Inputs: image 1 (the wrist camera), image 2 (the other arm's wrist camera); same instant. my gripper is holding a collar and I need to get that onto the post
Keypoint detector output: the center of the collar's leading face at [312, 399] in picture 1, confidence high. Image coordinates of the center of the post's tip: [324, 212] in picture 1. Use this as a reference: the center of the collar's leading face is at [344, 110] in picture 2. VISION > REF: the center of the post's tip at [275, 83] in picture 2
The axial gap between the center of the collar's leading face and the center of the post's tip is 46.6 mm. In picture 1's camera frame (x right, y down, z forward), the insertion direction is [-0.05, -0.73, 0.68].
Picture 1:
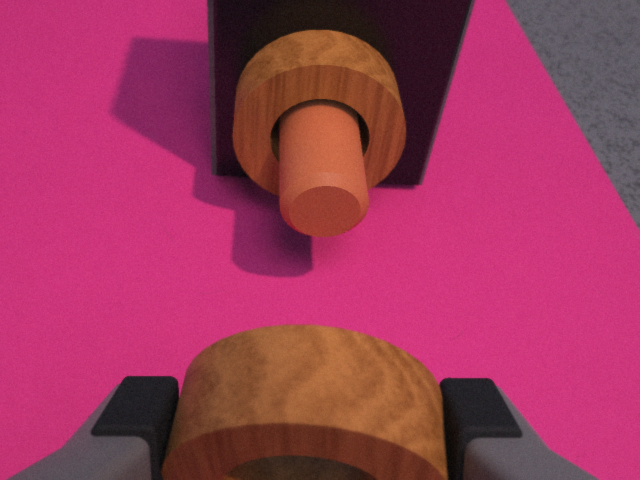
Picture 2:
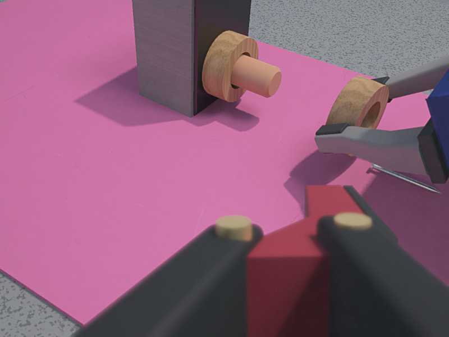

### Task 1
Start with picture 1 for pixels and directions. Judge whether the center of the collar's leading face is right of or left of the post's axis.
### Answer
Left
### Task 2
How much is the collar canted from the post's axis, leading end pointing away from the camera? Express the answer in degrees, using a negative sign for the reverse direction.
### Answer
1
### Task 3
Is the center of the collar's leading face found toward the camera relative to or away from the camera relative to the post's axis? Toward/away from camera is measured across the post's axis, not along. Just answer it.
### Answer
Toward
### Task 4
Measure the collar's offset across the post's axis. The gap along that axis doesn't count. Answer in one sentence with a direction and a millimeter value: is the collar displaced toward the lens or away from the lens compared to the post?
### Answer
It is displaced 3.3 mm toward the lens.
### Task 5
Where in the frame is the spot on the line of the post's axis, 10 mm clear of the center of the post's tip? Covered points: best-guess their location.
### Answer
[327, 246]
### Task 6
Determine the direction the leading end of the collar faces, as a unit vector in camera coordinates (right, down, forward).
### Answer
[0.06, -0.72, 0.69]
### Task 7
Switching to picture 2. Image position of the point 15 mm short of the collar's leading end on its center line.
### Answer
[368, 121]
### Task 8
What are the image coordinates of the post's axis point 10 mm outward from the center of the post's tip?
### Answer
[289, 89]
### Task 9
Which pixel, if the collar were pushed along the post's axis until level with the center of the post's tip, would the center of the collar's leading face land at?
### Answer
[272, 83]
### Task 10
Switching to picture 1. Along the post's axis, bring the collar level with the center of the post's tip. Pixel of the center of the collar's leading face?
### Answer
[304, 202]
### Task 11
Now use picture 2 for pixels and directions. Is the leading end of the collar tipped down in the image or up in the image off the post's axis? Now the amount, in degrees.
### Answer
Up, 3 deg
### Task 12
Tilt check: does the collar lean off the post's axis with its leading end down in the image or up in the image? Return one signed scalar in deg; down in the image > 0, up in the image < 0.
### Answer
-3
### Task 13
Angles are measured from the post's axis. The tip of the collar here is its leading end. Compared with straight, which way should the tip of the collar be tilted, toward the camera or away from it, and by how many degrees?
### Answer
Toward the camera, 6°
